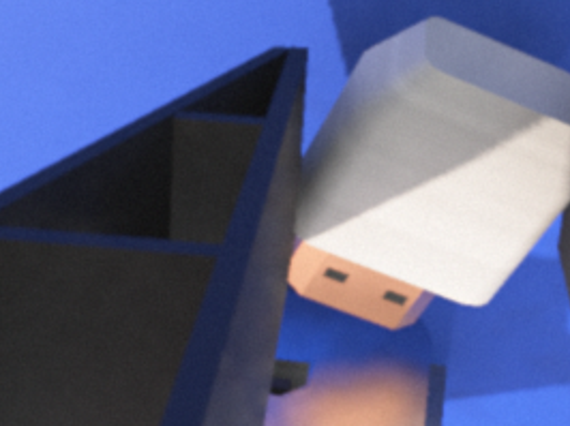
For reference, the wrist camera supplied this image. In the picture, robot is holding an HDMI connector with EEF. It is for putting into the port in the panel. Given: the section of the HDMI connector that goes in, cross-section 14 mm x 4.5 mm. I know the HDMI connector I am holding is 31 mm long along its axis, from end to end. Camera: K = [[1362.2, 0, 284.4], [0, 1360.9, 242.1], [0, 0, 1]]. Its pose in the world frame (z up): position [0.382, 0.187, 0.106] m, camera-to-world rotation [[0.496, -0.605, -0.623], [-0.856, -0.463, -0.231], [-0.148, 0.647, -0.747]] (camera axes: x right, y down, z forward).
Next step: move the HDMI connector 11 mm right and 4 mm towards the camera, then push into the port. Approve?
Not yet. That move goes the wrong way. Tilt the HDMI connector's back end 21° left and 5° away from the camera, pivoting on its tip. Twist it 3° clockwise, as seen from its back end. Shift the HDMI connector 11 mm left and 4 mm towards the camera. Then push it straight in.
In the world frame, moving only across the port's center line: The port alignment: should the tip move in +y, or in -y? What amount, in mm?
9 mm +y
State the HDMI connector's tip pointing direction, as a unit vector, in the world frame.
[-0.99, -0.11, -0.03]
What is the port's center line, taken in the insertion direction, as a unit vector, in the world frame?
[-0.88, -0.47, 0.00]
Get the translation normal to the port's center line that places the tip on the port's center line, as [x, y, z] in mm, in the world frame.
[-4.8, 9.0, 5.2]
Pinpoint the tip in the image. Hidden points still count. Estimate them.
(347, 296)
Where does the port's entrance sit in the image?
(234, 371)
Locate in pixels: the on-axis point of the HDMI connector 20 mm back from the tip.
(445, 158)
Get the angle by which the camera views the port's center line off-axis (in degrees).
43
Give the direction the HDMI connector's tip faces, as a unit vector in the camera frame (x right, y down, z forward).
[-0.39, 0.63, 0.67]
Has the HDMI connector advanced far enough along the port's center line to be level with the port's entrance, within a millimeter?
no
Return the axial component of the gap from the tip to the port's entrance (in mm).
7
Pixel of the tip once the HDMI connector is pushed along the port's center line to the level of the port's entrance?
(343, 347)
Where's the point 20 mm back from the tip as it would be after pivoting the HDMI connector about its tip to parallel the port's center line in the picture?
(362, 130)
